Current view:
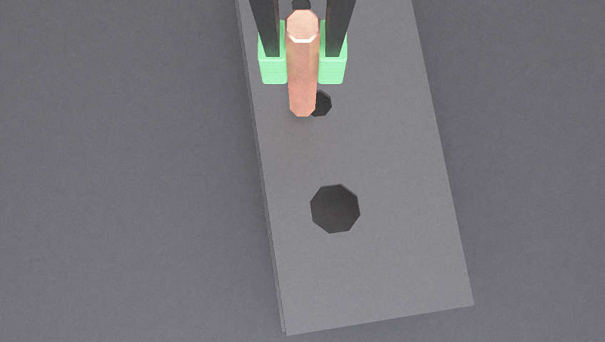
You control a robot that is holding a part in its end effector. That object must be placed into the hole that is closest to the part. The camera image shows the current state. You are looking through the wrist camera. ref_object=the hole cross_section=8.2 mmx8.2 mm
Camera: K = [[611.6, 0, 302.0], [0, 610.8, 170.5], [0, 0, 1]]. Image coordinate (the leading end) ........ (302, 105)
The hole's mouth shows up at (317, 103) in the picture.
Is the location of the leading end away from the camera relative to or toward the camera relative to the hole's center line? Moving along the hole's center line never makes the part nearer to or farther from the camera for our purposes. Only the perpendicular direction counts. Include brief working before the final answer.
Leading end at (302, 105), hole at (317, 103)
Gap along the axis ≈ 2.1 mm
Pushed straight in, it lands at (301, 107)
Its miss has a component of 8.5 px toward the camera
Scale that way ≈ 3.18 px/mm
Offset = 8.5 / 3.18 = 2.7 mm
So: Toward
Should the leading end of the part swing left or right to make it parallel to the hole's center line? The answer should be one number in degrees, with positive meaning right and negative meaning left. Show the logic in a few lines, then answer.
Leading end at (302, 105)
50 mm back along its center line: (302, 36)
If it were straight, that would be at (321, 30)
The difference has a component of 17.0 px left
At about 4.67 px/mm, that's 17.0 / 4.67 = 3.6 mm
Its tail end leans asin(3.6 / 50) = 4° that way, so its leading end points right
So: -4
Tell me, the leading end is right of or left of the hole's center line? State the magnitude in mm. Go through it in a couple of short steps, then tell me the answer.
Leading end at (302, 105), hole at (317, 103)
Gap along the axis ≈ 2.1 mm
Pushed straight in, it lands at (301, 107)
Its miss has a component of 13.9 px left
Scale that way ≈ 3.35 px/mm
Offset = 13.9 / 3.35 = 4.1 mm
So: 4.1 mm left
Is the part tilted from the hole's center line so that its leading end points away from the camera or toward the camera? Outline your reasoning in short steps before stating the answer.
Leading end at (302, 105)
50 mm back along its center line: (302, 36)
If it were straight, that would be at (321, 30)
The difference has a component of 10.4 px toward the camera
At about 4.3 px/mm, that's 10.4 / 4.3 = 2.4 mm
Its tail end leans asin(2.4 / 50) = 3° that way, so its leading end points away from the camera
So: Away
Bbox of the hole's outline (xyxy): [303, 89, 331, 116]
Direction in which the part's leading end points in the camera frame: [0.00, 0.19, 0.98]
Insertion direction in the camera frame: [-0.08, 0.21, 0.97]
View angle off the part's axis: 17°
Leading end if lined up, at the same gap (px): (318, 100)
